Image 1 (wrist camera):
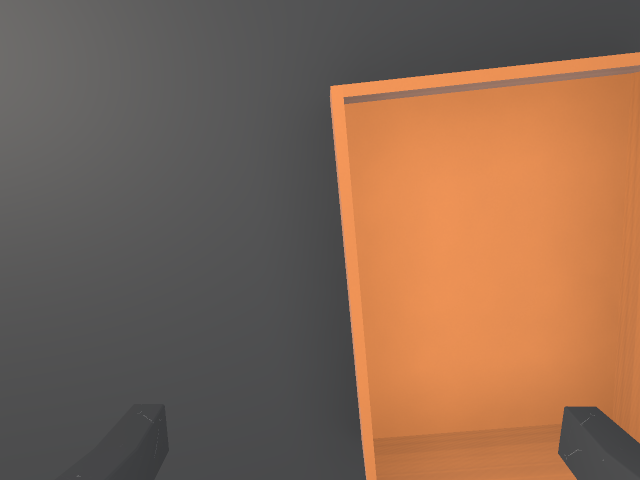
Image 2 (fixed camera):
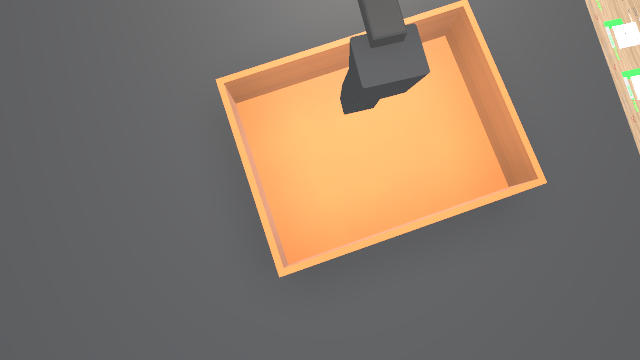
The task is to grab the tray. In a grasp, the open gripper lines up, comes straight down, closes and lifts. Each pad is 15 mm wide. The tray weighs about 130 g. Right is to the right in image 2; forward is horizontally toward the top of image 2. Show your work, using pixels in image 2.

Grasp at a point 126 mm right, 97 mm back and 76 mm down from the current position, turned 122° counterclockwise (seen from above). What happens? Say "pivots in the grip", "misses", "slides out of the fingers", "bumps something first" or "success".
Open fingertips: (461, 259) and (567, 143)
Their height above the table: 13 mm
Way in: clear.
The fingers overlap it by 27 mm from their tips.
They meet a corner or a slope.
That's too steep for friction to hold.
Answer: slides out of the fingers
